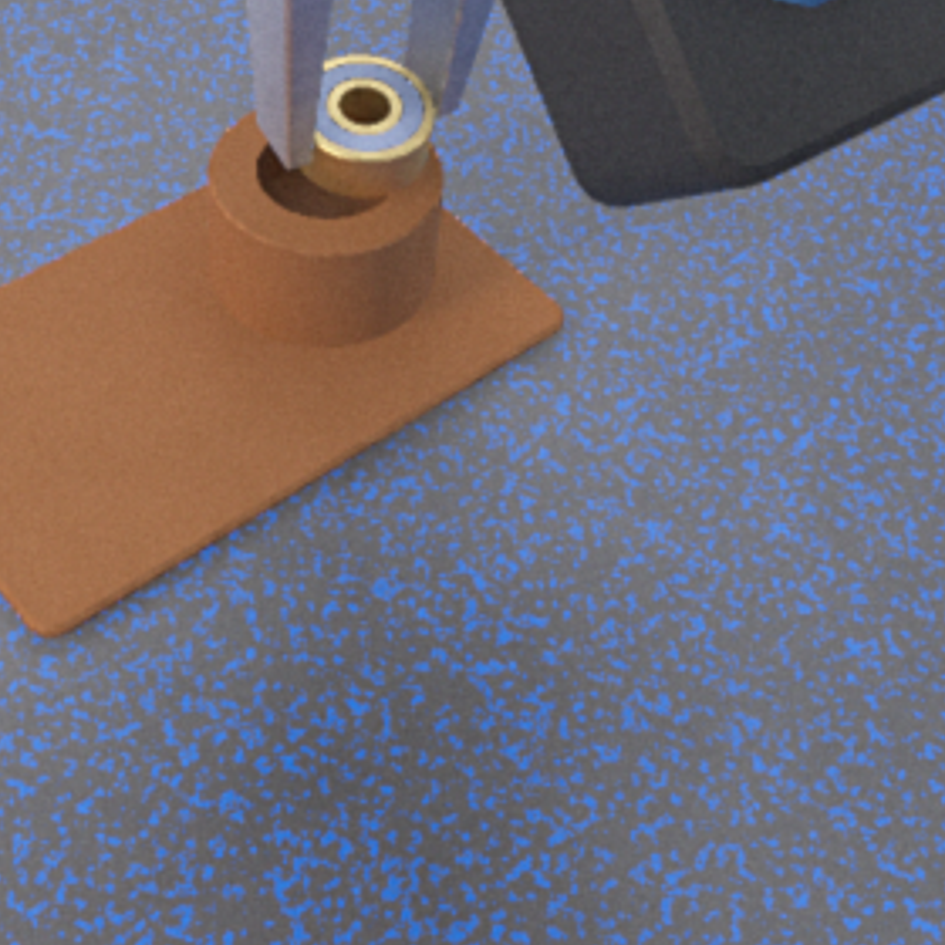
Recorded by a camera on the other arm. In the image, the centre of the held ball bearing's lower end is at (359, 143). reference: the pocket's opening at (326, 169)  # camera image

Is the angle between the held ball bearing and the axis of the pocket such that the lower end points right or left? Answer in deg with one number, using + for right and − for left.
-3
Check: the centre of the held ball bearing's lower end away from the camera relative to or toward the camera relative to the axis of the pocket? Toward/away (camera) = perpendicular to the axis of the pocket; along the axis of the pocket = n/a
Away
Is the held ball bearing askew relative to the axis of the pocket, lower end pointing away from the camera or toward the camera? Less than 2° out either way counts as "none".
Away
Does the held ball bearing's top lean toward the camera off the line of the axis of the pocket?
Yes
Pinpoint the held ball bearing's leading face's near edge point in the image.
(356, 197)
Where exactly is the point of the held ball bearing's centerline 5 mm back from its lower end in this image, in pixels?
(363, 119)
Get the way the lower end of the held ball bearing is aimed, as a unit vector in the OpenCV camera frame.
[-0.12, 0.68, 0.72]
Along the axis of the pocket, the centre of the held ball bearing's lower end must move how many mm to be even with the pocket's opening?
3 mm
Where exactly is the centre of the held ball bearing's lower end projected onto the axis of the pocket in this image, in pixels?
(327, 154)
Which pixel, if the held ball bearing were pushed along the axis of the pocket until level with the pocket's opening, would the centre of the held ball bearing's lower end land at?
(358, 159)
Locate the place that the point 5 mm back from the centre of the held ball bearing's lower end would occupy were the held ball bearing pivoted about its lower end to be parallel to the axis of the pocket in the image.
(361, 115)
